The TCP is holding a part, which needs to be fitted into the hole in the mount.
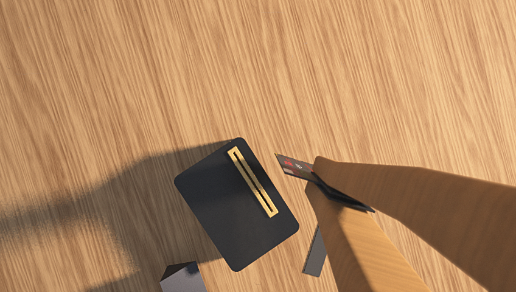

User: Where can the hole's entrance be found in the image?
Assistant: (252, 182)
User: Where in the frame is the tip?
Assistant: (309, 163)
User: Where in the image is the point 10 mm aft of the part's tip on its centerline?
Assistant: (311, 165)
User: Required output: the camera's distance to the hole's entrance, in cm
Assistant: 23.2 cm
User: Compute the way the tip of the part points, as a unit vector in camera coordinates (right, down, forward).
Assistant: [0.00, -0.07, 1.00]
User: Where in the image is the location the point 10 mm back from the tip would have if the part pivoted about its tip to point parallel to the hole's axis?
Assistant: (312, 164)
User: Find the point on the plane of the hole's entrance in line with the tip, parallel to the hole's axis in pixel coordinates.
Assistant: (305, 162)
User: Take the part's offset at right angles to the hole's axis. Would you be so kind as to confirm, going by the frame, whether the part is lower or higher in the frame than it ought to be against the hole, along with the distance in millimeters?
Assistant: Higher, 14.7 mm
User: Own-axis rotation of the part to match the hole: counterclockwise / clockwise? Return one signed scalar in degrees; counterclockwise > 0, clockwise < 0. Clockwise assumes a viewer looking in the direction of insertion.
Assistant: -40
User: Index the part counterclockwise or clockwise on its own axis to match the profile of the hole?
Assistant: clockwise
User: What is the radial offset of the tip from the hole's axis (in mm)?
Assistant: 43.5 mm
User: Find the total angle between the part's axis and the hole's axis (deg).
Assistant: 7°
